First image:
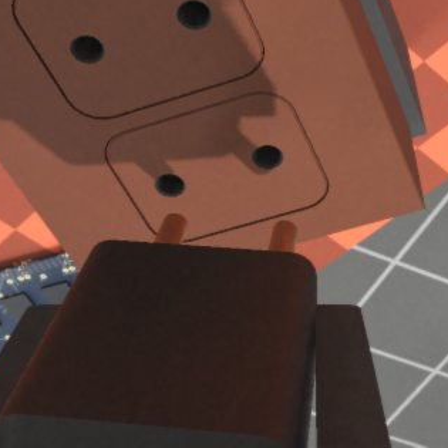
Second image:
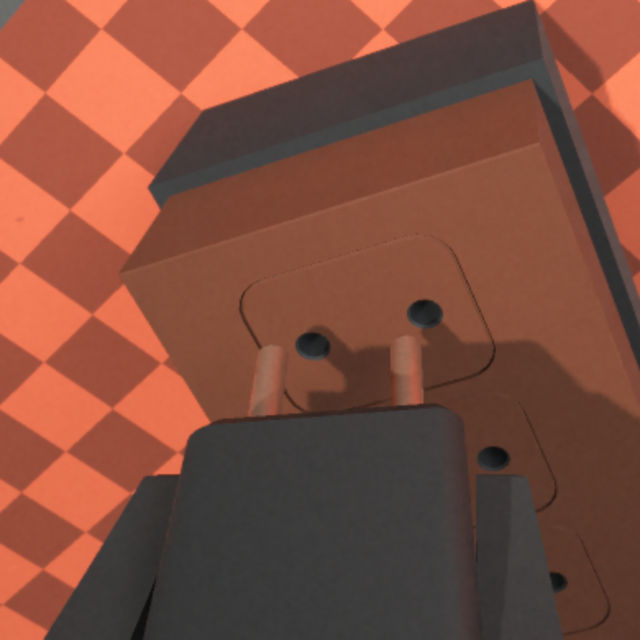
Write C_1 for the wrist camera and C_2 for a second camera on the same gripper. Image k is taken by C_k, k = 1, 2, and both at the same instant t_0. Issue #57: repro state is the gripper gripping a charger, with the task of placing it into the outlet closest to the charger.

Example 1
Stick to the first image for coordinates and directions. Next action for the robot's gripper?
Swing the charger's tail end 7 deg right and 9 deg away from the camera, pivoting on its tip. Roll it 20 deg counterclockwise, as seen from its tail end. Shift the charger 3.4 mm left and 3.6 mm towards the camera. Then push it straight in.

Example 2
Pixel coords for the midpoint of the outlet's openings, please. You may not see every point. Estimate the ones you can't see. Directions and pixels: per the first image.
[218, 171]

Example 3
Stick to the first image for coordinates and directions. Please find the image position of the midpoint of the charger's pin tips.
[230, 225]

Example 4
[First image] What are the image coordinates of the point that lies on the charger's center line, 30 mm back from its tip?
[184, 375]

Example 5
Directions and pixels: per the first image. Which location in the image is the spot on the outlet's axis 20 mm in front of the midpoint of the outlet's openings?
[204, 265]

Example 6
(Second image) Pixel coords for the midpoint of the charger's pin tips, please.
[340, 347]

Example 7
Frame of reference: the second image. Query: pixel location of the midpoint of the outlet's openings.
[368, 330]

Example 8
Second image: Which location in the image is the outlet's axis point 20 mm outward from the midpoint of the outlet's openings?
[348, 431]

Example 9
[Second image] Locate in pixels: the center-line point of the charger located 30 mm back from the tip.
[327, 562]

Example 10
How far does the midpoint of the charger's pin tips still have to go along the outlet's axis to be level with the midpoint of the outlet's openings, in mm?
8.5 mm

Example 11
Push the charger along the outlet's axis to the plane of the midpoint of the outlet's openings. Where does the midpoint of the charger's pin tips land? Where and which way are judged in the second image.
[349, 309]

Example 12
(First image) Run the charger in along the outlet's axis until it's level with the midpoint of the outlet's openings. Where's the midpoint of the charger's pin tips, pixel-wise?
[235, 188]

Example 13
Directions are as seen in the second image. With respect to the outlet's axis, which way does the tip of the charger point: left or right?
left
